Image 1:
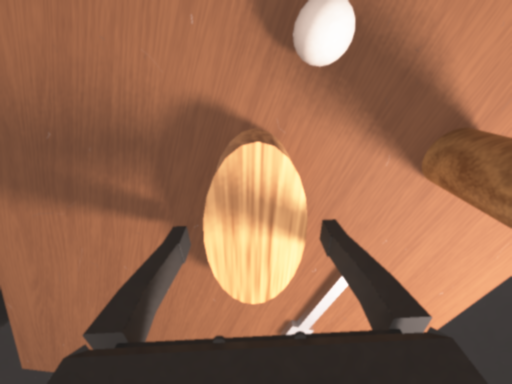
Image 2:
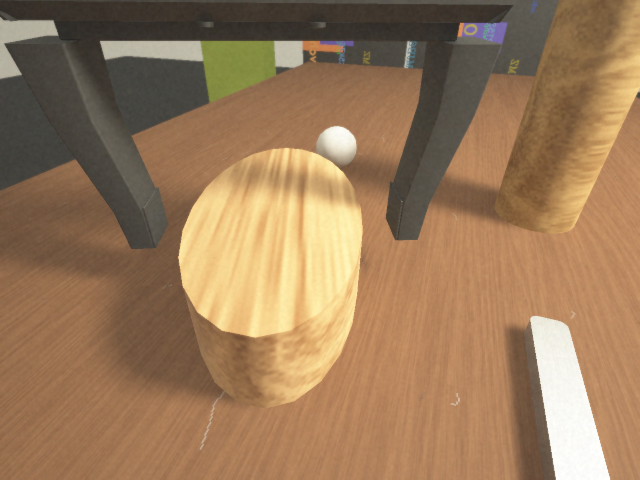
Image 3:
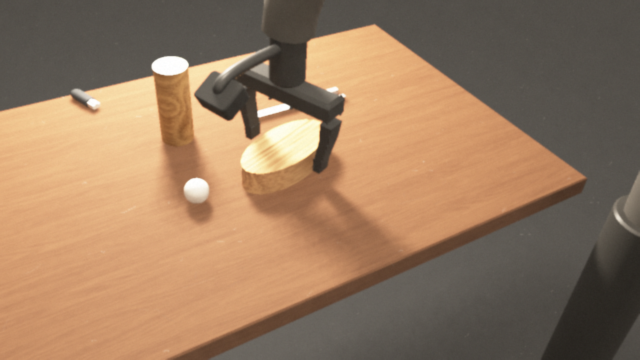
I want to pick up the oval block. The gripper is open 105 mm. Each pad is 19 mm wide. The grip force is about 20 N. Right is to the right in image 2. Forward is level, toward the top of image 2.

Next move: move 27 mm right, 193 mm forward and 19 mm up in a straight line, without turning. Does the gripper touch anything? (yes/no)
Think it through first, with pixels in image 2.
Path of the gripper's tip: [278, 232] to [329, 93]
Height above the table: 23 mm to 42 mm
Nothing is in the way.
Answer: no
